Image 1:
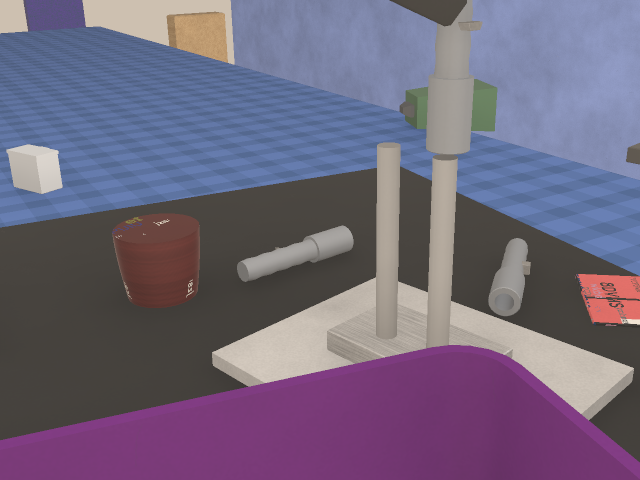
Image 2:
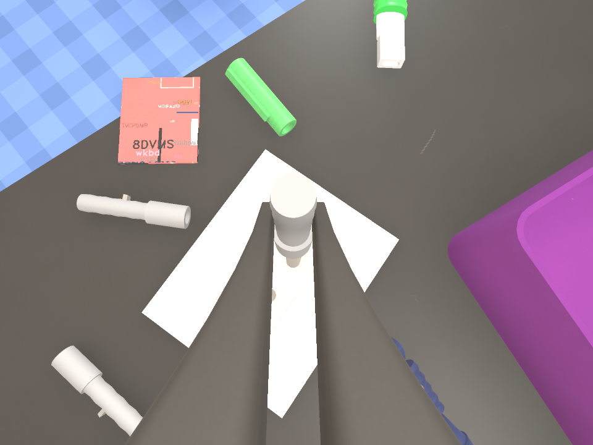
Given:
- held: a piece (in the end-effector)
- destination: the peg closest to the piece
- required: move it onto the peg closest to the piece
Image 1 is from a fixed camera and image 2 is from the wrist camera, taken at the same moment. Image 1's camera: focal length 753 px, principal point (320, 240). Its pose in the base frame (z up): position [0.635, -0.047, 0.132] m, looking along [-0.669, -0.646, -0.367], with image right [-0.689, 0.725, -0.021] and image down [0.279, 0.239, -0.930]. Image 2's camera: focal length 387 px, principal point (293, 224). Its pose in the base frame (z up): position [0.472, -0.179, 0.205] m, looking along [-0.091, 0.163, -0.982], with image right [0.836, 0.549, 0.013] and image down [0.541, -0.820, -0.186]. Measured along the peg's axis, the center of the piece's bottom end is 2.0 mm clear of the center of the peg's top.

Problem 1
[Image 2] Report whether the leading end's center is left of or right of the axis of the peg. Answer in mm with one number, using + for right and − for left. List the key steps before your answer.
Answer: Leading end at (293, 240), peg at (295, 243)
Gap along the axis ≈ 2.0 mm
Pushed straight on, it lands at (293, 241)
Its miss has a component of 2.5 px left
Scale that way ≈ 2.98 px/mm
Offset = 2.5 / 2.98 = 0.8 mm
Answer: -0.8
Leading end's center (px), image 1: (447, 149)
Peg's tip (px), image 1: (445, 157)
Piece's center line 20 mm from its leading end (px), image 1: (451, 76)
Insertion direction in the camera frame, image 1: [0.02, 0.93, 0.37]
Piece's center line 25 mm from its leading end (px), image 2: (293, 226)
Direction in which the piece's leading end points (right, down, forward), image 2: [0.00, 0.19, 0.98]
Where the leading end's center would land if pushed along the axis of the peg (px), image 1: (447, 156)
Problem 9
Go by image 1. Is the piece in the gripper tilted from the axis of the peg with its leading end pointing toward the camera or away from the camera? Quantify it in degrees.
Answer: Toward, 1°
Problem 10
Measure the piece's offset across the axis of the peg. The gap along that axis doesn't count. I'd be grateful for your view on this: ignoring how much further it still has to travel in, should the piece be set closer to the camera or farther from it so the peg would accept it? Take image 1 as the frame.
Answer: closer
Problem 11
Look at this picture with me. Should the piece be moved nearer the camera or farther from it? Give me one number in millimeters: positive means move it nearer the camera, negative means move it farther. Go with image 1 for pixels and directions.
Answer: +0.8 mm
